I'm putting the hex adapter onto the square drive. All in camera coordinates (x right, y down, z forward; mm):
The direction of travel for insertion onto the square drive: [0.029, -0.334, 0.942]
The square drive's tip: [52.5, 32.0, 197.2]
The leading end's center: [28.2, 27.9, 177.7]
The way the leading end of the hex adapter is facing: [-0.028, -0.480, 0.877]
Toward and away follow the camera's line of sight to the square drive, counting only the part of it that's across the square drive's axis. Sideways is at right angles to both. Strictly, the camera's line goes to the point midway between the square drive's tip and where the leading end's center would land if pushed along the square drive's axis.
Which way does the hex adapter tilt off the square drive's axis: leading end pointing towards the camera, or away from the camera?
towards
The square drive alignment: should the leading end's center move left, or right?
right
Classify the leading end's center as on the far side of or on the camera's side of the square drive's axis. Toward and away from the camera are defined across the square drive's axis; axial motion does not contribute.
camera's side
